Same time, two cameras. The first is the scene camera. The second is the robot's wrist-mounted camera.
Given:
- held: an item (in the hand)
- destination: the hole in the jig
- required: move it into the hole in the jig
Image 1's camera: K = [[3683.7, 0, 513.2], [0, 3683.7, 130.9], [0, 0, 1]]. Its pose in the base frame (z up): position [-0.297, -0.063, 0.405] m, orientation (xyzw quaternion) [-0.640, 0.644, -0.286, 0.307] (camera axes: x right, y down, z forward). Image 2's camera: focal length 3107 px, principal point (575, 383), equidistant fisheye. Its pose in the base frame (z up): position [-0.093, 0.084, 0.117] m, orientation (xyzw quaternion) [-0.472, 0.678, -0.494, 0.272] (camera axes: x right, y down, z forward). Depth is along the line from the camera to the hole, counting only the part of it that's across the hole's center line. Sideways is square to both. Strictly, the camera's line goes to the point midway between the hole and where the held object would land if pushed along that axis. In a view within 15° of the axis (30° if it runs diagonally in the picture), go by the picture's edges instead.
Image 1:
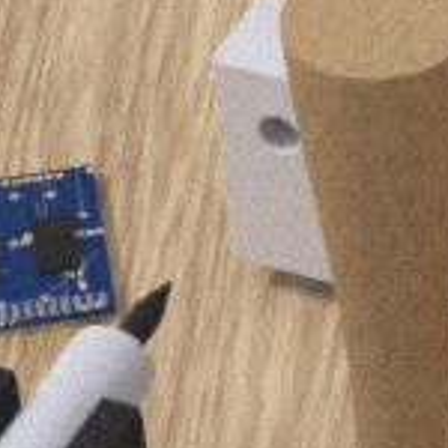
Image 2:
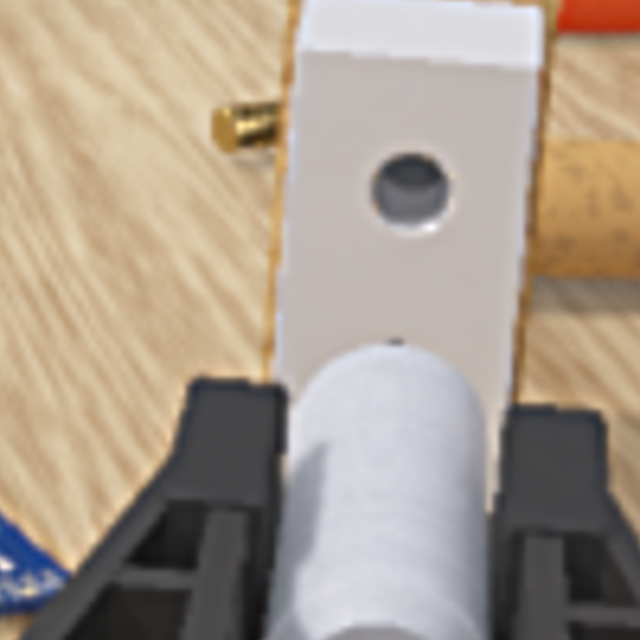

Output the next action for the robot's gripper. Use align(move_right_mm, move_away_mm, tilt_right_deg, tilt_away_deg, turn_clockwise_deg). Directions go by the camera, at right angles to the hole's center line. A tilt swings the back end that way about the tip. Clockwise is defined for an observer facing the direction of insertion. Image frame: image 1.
align(0.3, 0.0, 0, 1, 0)

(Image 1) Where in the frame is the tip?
(170, 282)

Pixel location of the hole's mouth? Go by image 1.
(279, 135)

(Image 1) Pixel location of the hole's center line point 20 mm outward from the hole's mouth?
(221, 215)

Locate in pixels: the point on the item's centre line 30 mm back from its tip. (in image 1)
(75, 415)

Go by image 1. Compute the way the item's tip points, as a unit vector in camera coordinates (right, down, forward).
[0.39, -0.60, 0.70]

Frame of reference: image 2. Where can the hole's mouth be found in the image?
(411, 192)

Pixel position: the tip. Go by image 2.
(395, 343)

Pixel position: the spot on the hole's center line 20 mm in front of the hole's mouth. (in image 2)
(405, 271)

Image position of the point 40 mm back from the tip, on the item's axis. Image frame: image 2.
(382, 570)

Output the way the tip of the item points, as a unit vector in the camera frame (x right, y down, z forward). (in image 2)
[-0.03, -0.36, 0.93]

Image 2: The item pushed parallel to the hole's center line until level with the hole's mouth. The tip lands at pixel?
(408, 190)

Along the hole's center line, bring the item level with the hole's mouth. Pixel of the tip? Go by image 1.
(277, 133)
